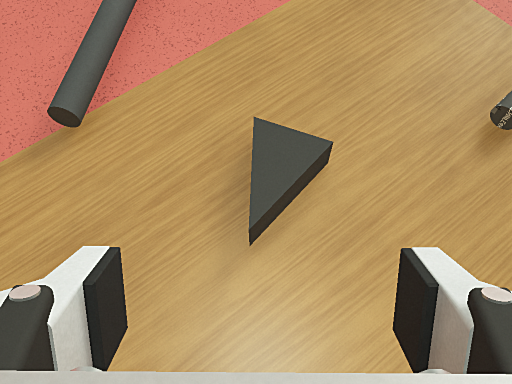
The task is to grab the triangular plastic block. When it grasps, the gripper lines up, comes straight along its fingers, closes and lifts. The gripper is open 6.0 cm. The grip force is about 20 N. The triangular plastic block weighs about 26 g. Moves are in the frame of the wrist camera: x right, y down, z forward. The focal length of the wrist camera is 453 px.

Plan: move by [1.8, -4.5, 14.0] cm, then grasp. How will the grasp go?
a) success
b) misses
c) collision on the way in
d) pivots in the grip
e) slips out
a

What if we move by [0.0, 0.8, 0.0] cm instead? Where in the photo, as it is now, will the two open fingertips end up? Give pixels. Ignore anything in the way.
[124, 325] and [395, 327]

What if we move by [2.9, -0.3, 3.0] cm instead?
[254, 256] and [463, 257]
